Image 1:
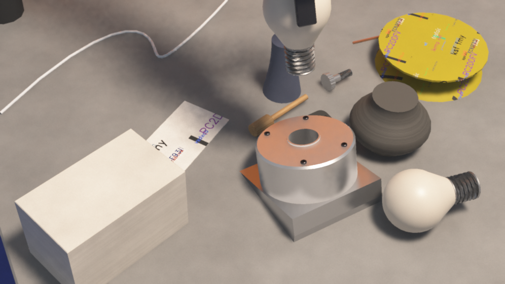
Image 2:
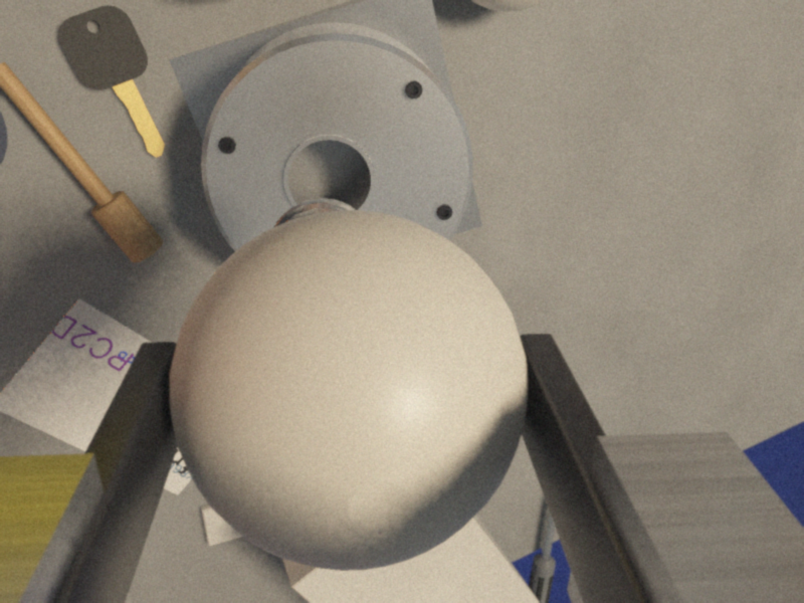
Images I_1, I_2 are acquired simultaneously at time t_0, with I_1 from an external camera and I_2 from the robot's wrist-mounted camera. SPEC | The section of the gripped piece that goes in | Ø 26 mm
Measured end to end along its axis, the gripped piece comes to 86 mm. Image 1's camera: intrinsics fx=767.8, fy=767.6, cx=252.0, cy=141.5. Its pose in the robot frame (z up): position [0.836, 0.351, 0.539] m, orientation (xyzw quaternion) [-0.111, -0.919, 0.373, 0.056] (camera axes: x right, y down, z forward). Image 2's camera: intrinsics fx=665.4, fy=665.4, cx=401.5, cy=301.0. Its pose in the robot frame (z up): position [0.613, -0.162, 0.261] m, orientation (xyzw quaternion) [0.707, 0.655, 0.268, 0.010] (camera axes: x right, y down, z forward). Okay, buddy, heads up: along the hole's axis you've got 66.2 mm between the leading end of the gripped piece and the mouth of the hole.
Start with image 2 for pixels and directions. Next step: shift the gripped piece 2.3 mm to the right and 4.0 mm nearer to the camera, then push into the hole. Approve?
No. That move goes the wrong way. Tilt the gripped piece's back end 5° to the left, pivoting on its leading end. Move the gripped piece 2.3 mm to the right and 4.0 mm further from the camera. Then guide it straight in.
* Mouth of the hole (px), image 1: (303, 136)
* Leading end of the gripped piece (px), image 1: (300, 68)
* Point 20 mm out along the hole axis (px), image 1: (301, 117)
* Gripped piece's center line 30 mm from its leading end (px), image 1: (298, 37)
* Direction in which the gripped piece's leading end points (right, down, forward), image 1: [0.09, 0.80, 0.59]
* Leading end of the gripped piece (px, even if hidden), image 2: (321, 247)
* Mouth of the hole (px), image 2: (329, 181)
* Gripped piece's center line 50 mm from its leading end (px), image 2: (345, 356)
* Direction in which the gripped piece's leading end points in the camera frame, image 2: [-0.19, -0.44, 0.88]
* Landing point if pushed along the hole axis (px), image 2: (322, 168)
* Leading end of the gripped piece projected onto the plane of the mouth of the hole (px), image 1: (307, 134)
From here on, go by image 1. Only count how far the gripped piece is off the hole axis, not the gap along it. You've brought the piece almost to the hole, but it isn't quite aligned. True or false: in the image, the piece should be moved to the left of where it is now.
True
